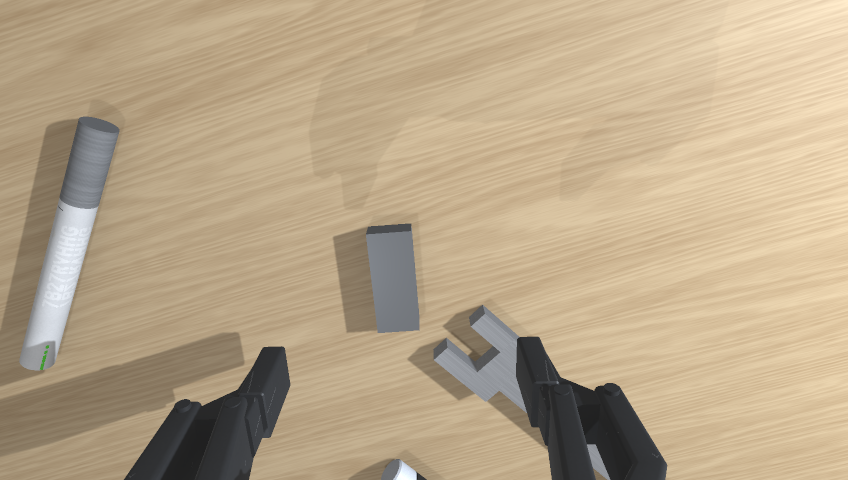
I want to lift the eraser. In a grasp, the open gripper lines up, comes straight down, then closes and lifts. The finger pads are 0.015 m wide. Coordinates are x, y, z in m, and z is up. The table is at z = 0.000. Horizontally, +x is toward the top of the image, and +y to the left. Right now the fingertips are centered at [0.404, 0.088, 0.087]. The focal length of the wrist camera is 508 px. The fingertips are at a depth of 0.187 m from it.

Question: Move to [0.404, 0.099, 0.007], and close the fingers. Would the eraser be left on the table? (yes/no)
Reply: no
